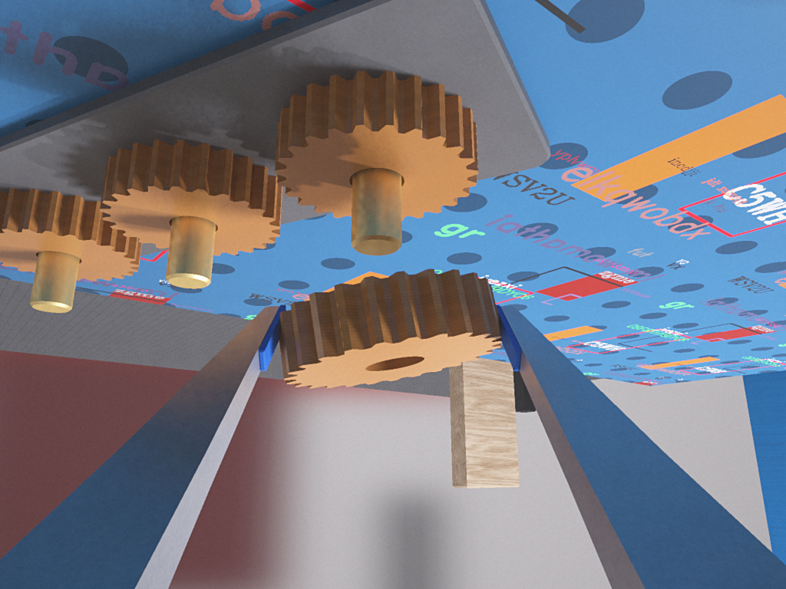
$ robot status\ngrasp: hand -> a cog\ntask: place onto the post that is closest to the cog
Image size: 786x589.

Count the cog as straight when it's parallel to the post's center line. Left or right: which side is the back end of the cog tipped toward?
Right
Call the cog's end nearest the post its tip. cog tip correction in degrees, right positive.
10
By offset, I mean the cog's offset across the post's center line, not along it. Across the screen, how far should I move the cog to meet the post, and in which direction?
2.2 mm to the left
